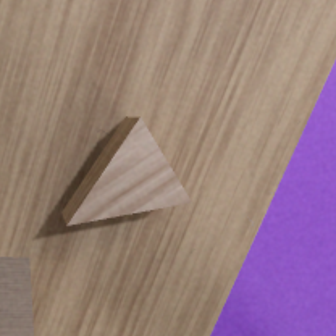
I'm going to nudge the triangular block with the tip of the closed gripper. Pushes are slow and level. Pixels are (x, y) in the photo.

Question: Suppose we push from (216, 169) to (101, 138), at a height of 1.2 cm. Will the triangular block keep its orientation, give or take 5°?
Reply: No
